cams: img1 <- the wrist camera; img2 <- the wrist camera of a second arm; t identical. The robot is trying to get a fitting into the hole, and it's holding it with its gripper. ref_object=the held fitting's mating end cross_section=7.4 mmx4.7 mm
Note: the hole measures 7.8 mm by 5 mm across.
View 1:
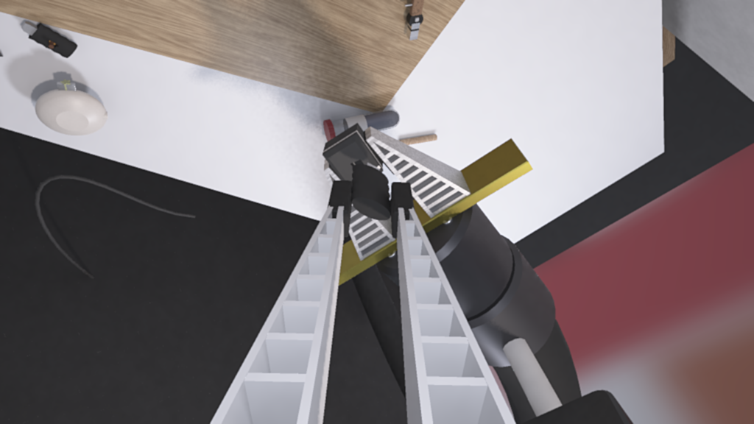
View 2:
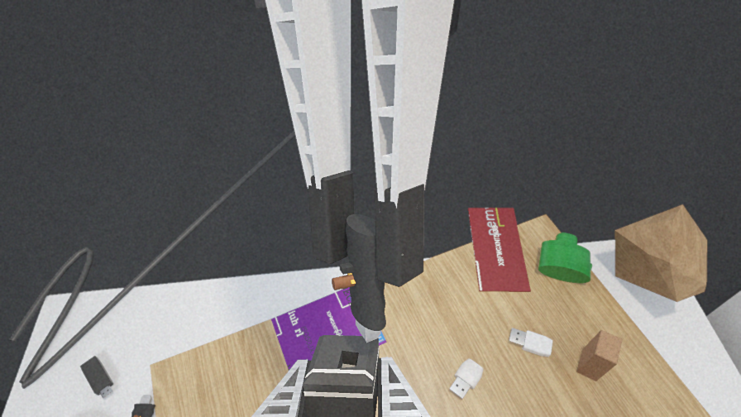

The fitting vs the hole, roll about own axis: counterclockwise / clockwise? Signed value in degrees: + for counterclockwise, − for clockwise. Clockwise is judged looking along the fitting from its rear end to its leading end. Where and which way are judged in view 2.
27
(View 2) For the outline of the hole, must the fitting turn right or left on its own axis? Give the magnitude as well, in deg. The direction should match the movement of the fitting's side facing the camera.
left, 27°
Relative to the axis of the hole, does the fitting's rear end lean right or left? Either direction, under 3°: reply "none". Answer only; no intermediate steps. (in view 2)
none
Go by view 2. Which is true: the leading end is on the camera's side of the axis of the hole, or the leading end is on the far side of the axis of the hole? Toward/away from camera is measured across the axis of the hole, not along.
camera's side
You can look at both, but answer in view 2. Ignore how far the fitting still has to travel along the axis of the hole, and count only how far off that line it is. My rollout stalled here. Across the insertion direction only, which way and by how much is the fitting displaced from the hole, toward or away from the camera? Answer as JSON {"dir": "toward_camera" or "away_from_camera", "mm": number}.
{"dir": "toward_camera", "mm": 0.7}
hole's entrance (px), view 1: [359, 167]
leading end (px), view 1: [370, 167]
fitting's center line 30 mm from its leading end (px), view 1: [371, 205]
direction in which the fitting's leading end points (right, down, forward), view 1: [-0.02, -0.54, 0.84]
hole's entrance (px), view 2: [348, 359]
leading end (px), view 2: [368, 335]
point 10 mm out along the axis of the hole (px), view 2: [346, 328]
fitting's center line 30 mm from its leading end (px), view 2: [364, 234]
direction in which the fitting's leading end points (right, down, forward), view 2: [0.04, 0.94, 0.34]
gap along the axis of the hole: 7.6 mm
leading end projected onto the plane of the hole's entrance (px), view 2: [369, 359]
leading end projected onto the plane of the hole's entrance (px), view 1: [370, 160]
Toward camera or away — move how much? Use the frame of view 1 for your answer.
3.6 mm away from the camera.
